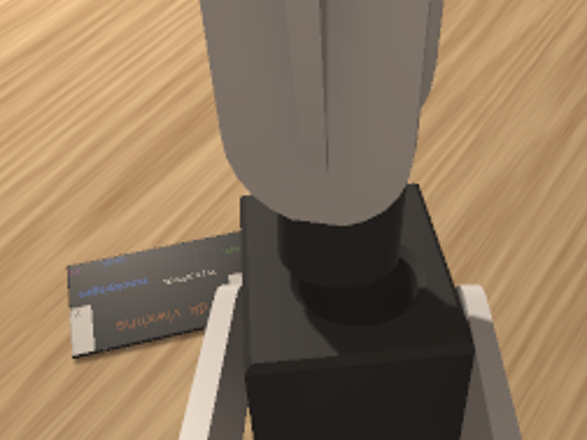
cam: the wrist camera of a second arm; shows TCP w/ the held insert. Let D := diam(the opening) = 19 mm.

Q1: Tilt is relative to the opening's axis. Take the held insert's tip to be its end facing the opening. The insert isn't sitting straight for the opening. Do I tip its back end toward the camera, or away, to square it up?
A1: Toward
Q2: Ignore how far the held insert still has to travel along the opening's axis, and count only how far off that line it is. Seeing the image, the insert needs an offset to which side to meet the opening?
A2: The right
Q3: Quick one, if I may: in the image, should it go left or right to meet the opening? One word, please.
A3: right
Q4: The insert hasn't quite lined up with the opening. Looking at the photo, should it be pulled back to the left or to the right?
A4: It should be pulled back to the right.
